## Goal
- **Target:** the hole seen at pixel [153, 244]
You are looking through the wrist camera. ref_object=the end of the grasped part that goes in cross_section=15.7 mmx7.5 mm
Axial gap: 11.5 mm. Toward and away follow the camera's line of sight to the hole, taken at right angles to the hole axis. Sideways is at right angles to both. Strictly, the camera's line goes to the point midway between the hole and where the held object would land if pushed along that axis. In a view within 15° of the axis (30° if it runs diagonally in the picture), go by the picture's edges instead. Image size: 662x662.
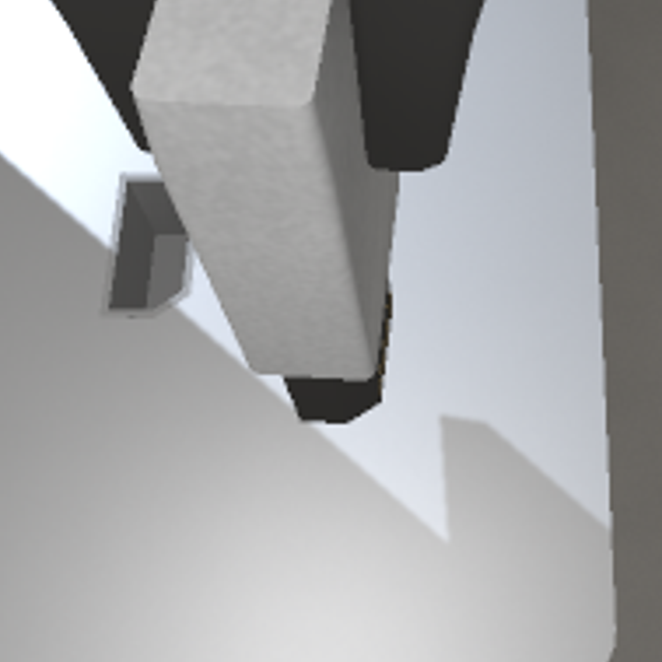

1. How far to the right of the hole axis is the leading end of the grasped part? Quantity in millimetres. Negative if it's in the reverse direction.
15.3
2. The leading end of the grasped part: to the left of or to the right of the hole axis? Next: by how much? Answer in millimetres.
right, 15.3 mm
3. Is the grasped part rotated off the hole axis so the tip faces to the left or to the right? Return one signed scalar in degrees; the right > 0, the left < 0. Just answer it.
1
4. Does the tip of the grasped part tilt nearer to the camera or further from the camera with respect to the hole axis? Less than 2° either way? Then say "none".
nearer
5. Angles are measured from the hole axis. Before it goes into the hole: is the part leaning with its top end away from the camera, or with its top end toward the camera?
away
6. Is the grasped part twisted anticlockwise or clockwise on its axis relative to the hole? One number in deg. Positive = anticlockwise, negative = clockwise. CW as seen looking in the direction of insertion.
-4
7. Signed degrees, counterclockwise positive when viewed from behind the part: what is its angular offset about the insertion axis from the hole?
-4
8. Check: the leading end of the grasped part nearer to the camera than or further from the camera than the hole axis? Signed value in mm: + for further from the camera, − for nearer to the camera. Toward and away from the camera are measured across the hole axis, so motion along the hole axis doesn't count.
-23.4
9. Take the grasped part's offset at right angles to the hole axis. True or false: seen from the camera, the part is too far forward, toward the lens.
True
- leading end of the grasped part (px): x=349, y=350
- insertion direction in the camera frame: [-0.09, 0.40, 0.91]
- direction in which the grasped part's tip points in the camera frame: [0.00, 0.52, 0.85]
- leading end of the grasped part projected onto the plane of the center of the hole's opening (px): x=353, y=379
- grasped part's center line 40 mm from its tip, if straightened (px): x=328, y=179
